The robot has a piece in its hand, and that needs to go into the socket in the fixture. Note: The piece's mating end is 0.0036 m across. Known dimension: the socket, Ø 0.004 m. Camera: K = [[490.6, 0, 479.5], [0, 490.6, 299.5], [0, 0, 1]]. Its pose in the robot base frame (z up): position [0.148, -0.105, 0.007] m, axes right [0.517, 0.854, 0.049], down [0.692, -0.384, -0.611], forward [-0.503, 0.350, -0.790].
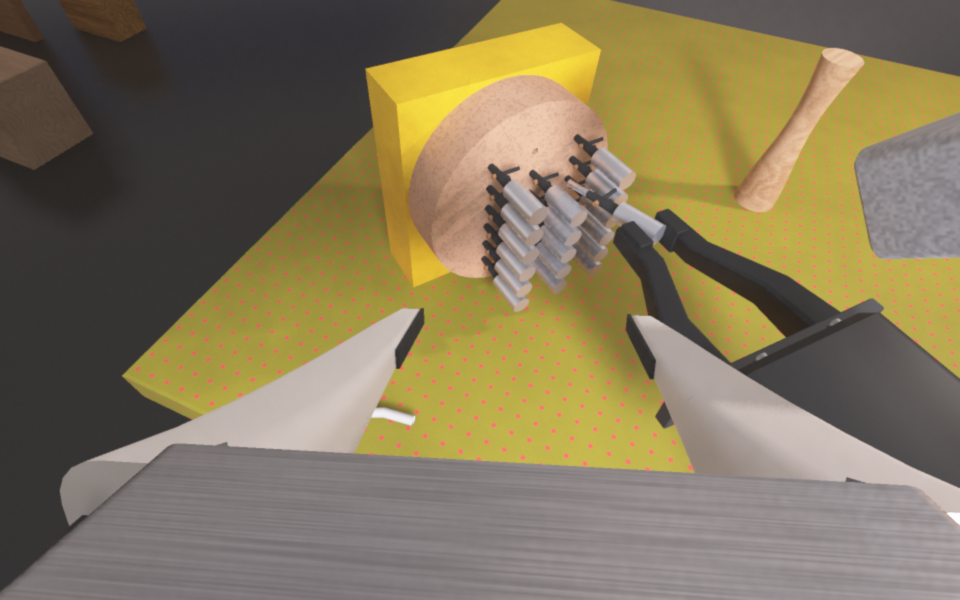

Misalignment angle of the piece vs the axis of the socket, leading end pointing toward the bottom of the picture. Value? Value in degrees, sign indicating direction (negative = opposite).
11
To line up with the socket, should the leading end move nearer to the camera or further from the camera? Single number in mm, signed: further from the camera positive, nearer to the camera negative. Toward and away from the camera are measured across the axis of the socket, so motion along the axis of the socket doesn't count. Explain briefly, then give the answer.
Leading end at (569, 182), socket at (535, 151)
Gap along the axis ≈ 25.1 mm
Pushed straight in, it lands at (540, 156)
Its miss has a component of 7.3 px further from the camera
Scale that way ≈ 1.16 px/mm
Offset = 7.3 / 1.16 = 6.3 mm
Answer: -6.3
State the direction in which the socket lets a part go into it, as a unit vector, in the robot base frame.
[-1.00, 0.00, 0.00]
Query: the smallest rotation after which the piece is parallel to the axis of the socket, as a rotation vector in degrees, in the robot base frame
[0, 4, -11]
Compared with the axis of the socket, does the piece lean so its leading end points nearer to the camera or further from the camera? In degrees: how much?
Nearer, 4°
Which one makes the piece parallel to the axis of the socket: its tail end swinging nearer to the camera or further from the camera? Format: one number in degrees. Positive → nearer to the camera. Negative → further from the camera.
4
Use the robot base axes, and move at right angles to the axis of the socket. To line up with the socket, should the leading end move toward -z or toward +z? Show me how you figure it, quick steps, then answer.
Move toward the bottom of the picture ≈ 0.3 mm, along [0.00, -0.73, -0.68]
Move further from the camera ≈ -6.4 mm, along [0.00, 0.68, -0.73]
z: 0.3 × -0.68 + -6.4 × -0.73 = 4.5 mm
Answer: +z
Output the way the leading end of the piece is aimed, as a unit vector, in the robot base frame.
[-0.98, -0.19, -0.07]
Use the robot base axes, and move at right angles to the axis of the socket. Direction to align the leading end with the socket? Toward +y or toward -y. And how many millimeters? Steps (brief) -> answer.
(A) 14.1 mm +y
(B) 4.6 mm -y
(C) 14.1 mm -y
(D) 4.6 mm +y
Move toward the bottom of the picture ≈ 0.3 mm, along [0.00, -0.73, -0.68]
Move further from the camera ≈ -6.4 mm, along [0.00, 0.68, -0.73]
y: 0.3 × -0.73 + -6.4 × 0.68 = -4.6 mm
Answer: B
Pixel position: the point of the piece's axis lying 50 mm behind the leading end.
(650, 230)
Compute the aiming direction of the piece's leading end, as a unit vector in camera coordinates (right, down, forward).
[-0.67, -0.56, 0.49]
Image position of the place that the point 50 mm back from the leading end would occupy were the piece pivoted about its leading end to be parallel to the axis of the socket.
(634, 243)
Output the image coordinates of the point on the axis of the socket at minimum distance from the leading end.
(563, 178)
